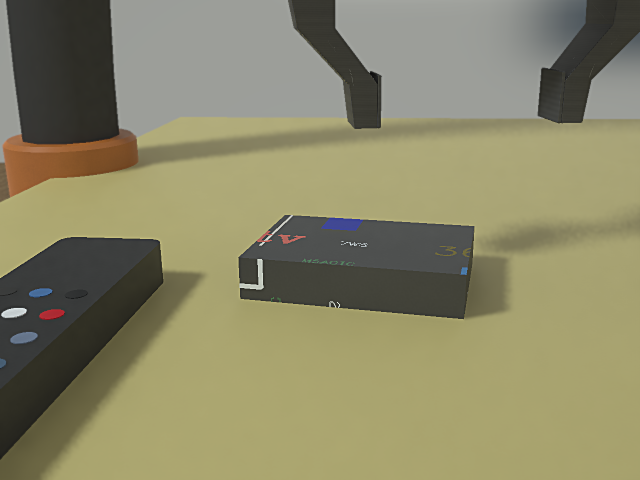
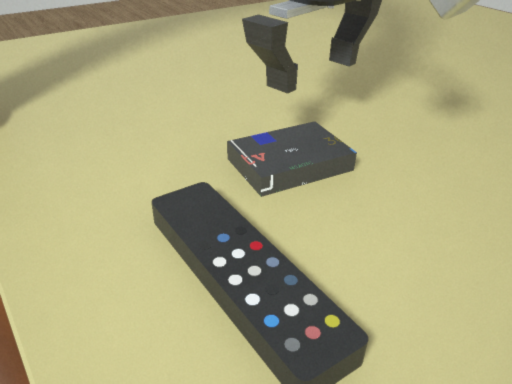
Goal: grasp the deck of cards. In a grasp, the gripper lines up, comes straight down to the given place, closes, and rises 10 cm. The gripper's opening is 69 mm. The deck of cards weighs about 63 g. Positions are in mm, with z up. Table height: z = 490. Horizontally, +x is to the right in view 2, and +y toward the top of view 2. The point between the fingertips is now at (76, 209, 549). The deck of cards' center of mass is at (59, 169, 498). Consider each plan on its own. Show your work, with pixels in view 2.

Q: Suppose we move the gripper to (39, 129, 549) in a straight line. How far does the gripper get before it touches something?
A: Path of the gripper's tip: (313, 74) to (268, 118)
Height above the table: 59 mm to 59 mm
Nothing is in the way.
Answer: All the way

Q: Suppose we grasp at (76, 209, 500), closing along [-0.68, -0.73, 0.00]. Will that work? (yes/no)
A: Open fingertips: (282, 143) and (332, 117)
Their height above the table: 10 mm
Way in: a finger hits the deck of cards at (273, 133).
Answer: no

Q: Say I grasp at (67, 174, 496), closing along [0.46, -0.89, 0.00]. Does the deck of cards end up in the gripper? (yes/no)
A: Open fingertips: (278, 135) and (325, 175)
Their height above the table: 6 mm
Way in: clear.
The fingers overlap it by 10 mm from their tips.
Width at the pads: 57 mm
Once gripped, the pads press on it head-on.
Weight: about 63 g
Center of mass: (290, 155), 10 mm horizontally from the middle of where it's gripped
The pads can hold that.
Answer: yes

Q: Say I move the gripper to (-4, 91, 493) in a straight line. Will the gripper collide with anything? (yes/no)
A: Path of the gripper's tip: (313, 74) to (201, 222)
Height above the table: 59 mm to 3 mm
After 116 mm, a finger hits the remote at (203, 209).
Answer: yes

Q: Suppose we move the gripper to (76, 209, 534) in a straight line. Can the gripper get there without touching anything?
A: Path of the gripper's tip: (313, 74) to (312, 92)
Height above the table: 59 mm to 44 mm
Nothing is in the way.
Answer: Yes.

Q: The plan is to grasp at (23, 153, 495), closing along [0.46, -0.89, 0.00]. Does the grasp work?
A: Open fingertips: (225, 149) and (266, 193)
Their height above the table: 5 mm
Way in: clear.
The fingers overlap it by 12 mm from their tips.
Width at the pads: 58 mm
Once gripped, the pads press on it head-on.
Weight: about 63 g
Center of mass: (290, 155), 37 mm horizontally from the middle of where it's gripped
The pads can hold that.
Answer: Yes.

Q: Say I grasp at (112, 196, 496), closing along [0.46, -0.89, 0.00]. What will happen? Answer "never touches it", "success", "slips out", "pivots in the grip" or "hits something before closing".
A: Open fingertips: (328, 125) and (379, 161)
Their height above the table: 6 mm
Way in: clear.
Between the pads: nothing. They close 9 mm to the side of it.
Answer: never touches it
